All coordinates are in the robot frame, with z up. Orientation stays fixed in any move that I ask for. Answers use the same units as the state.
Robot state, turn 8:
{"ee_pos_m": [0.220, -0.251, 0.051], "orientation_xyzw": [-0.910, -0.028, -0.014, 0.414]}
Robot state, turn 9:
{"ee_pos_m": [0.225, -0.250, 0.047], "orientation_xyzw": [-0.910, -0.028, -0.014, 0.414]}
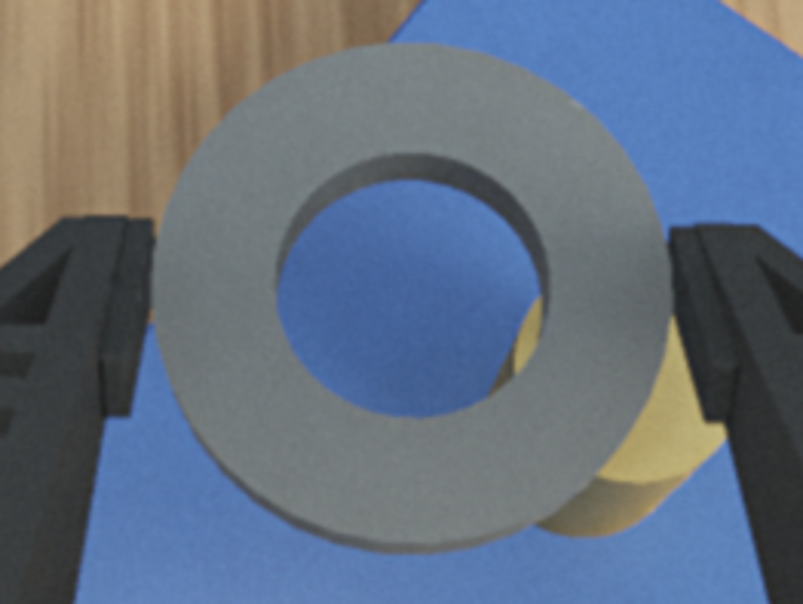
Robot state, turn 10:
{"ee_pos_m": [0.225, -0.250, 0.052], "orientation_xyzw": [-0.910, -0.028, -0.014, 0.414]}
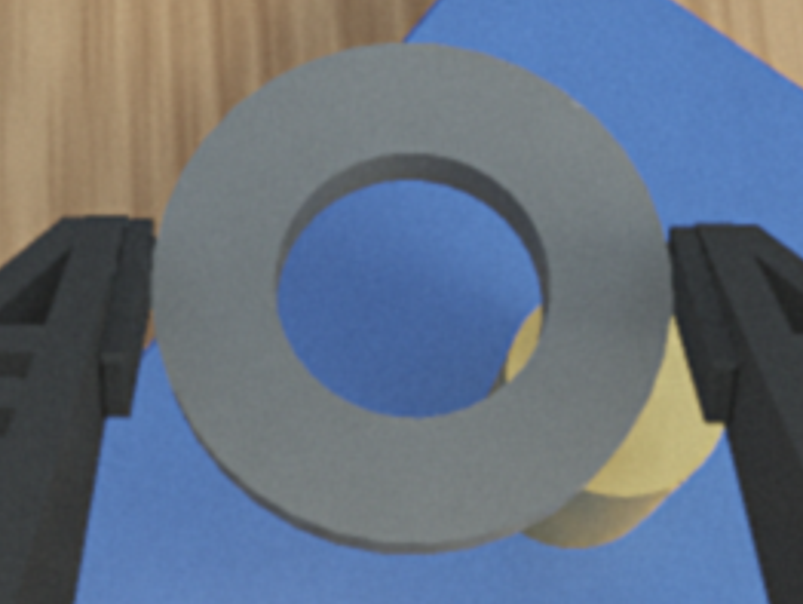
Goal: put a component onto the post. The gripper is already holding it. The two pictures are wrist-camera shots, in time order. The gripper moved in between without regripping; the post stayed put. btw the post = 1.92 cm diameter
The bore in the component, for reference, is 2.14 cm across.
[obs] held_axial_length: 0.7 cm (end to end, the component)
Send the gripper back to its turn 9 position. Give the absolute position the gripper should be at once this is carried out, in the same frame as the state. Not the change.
[0.225, -0.250, 0.047]
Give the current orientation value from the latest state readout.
[-0.910, -0.028, -0.014, 0.414]
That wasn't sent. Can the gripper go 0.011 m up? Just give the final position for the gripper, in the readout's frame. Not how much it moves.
[0.225, -0.250, 0.063]
